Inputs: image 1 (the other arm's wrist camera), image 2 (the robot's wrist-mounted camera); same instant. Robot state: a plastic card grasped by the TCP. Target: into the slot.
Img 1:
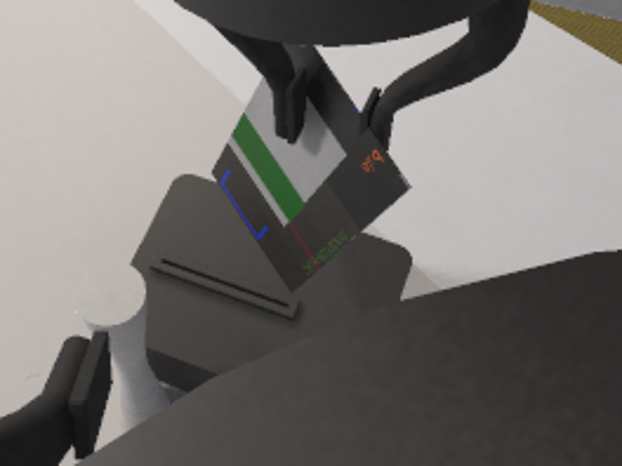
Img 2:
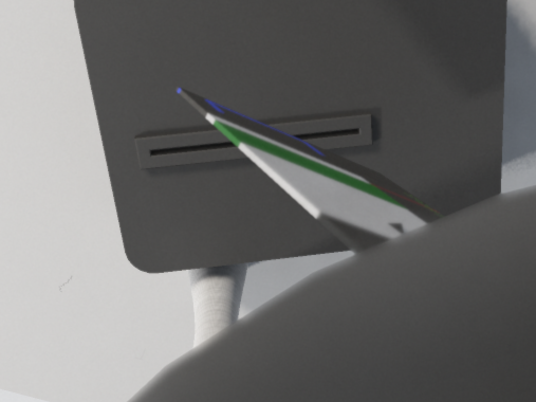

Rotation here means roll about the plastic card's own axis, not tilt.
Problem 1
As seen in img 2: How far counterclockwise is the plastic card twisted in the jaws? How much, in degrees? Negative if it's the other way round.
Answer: -29
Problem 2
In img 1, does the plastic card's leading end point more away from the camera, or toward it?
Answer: Away
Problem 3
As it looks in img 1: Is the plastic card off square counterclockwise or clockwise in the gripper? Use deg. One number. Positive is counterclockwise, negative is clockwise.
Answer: -29
